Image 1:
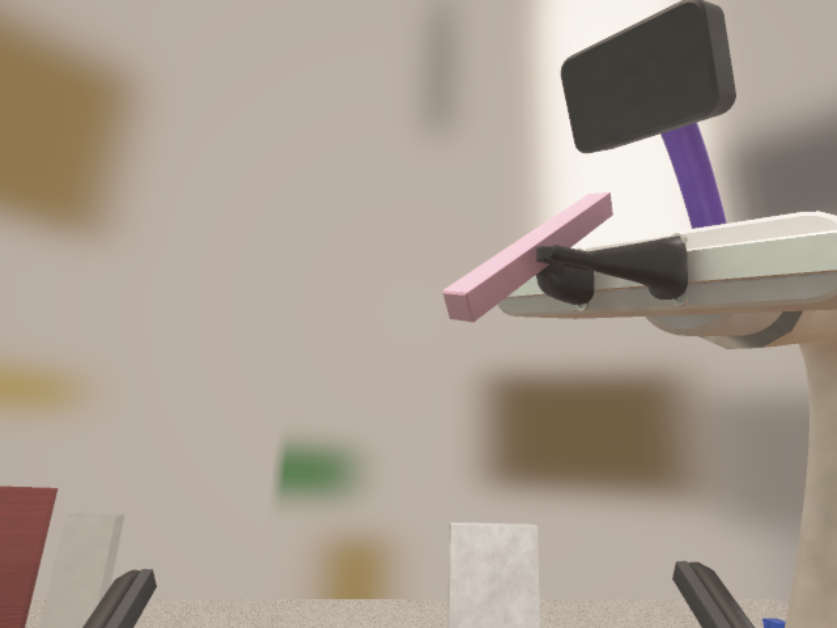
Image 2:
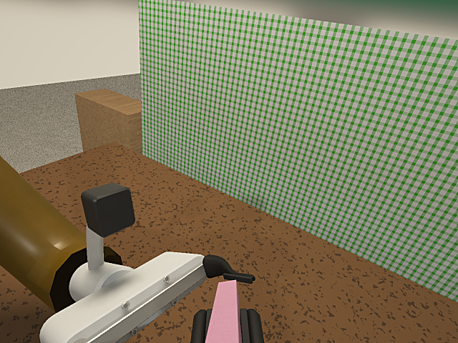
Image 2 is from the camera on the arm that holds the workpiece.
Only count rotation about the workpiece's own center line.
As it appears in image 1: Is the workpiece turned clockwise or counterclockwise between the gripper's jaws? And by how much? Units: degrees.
8° clockwise

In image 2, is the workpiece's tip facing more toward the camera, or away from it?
away

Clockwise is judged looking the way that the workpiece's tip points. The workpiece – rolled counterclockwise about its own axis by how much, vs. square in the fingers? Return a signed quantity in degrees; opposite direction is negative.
+8
